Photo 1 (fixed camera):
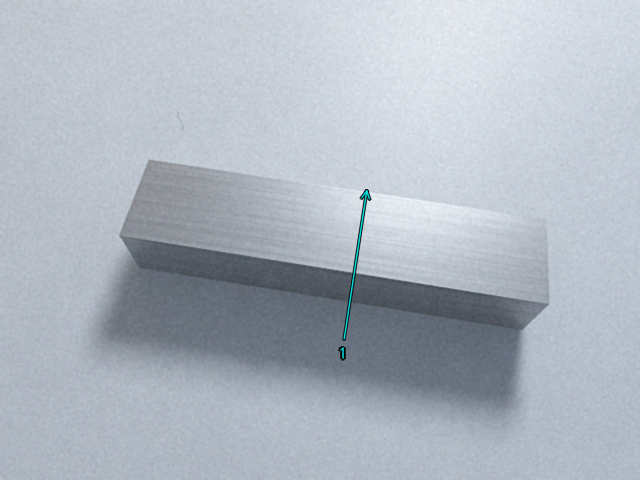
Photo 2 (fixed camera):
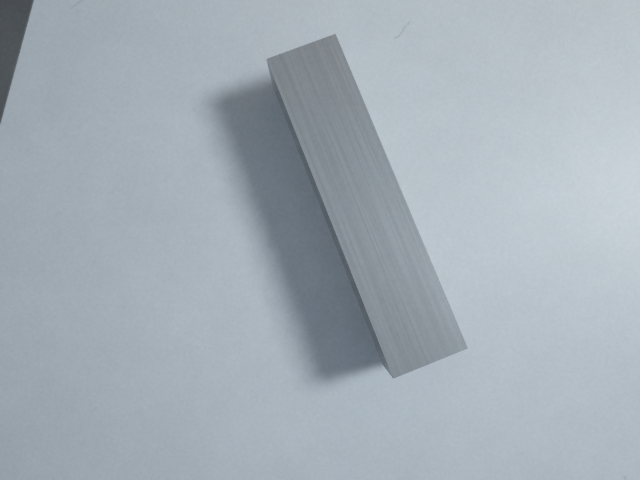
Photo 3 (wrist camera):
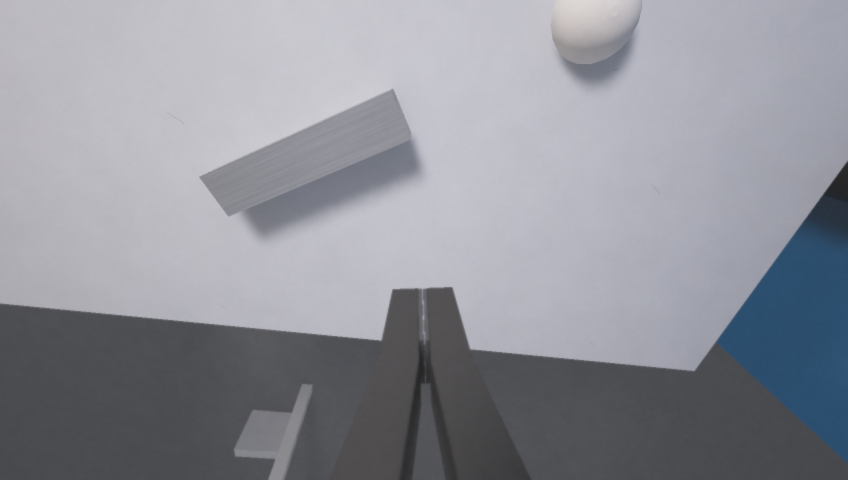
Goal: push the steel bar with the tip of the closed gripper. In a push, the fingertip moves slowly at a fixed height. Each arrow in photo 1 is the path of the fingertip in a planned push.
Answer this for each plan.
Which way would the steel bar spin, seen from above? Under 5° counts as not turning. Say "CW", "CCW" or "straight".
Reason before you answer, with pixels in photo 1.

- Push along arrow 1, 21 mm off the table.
Center of mass: [334, 244]
Path: [344, 339] to [366, 190]
Looking along the push, its line passes 9 mm right of the center of mass.
Pushing on the right turns it counterclockwise.
Answer: CCW
